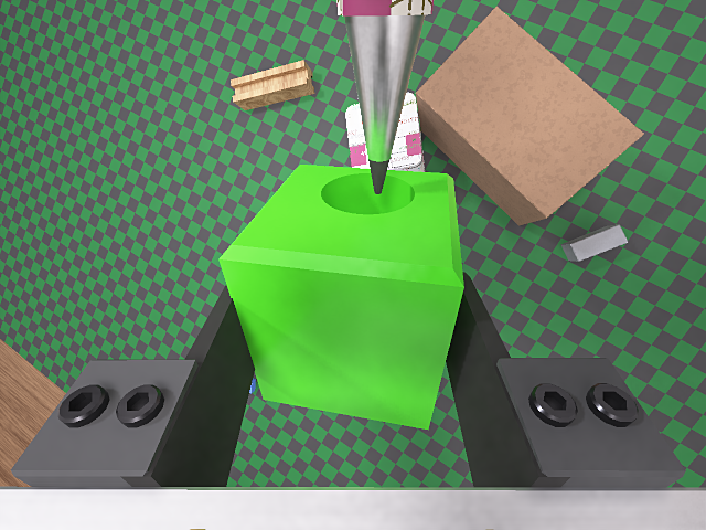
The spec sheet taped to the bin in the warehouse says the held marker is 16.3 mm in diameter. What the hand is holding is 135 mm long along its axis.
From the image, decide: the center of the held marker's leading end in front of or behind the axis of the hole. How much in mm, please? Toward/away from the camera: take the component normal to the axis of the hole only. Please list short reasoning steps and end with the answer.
Leading end at (377, 192), hole at (367, 191)
Gap along the axis ≈ 0.2 mm
Pushed straight in, it lands at (377, 193)
Its miss has a component of 1.7 px toward the viewer
Scale that way ≈ 1.87 px/mm
Offset = 1.7 / 1.87 = 0.9 mm
=> In front, 0.9 mm
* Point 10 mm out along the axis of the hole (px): (368, 149)
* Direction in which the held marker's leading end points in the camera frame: [0.01, 0.79, 0.61]
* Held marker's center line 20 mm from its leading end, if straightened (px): (381, 99)
